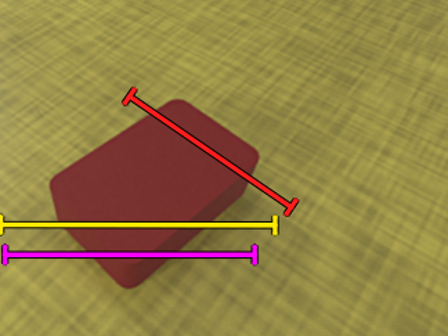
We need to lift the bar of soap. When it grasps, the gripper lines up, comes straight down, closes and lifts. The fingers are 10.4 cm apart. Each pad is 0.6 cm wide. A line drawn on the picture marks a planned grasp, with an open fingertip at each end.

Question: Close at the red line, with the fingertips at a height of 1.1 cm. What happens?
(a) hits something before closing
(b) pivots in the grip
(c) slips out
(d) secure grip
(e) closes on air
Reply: d
